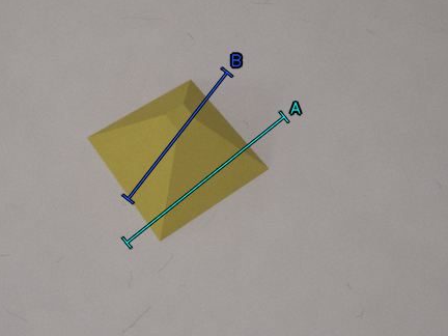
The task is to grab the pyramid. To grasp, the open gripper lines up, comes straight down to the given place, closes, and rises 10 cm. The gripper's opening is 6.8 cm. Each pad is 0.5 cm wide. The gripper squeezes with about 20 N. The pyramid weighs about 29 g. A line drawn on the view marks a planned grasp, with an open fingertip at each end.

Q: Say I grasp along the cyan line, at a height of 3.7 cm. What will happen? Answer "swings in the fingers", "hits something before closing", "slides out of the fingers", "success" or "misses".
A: misses
